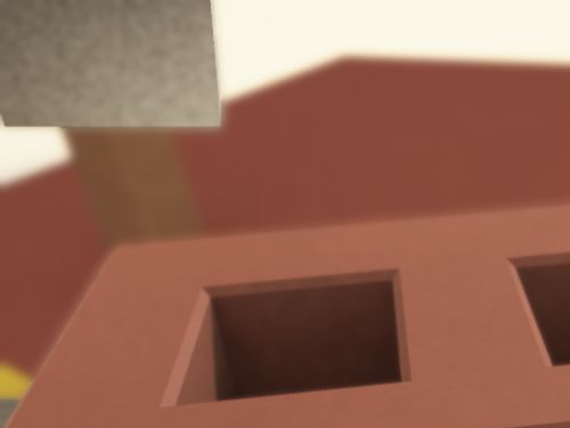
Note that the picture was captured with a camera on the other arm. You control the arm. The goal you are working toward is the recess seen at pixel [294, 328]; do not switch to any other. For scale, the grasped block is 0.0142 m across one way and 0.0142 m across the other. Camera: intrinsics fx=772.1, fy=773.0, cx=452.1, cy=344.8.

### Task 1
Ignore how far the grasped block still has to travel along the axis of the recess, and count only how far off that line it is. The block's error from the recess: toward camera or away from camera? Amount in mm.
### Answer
Away from camera, 8.9 mm.

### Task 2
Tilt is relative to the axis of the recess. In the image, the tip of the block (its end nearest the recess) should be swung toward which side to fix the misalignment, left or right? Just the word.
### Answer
right

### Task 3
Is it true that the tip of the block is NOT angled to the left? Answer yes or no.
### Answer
no

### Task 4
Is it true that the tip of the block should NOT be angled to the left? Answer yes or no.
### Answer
yes

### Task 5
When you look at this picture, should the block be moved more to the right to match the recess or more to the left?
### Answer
right

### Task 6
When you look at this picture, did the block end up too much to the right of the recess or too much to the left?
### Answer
left
